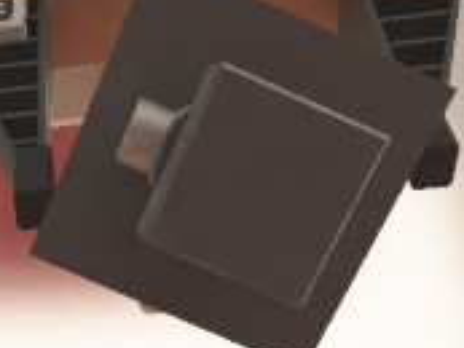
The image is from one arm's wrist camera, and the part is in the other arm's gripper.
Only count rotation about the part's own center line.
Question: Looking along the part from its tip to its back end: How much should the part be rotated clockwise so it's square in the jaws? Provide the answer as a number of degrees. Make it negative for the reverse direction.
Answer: -28
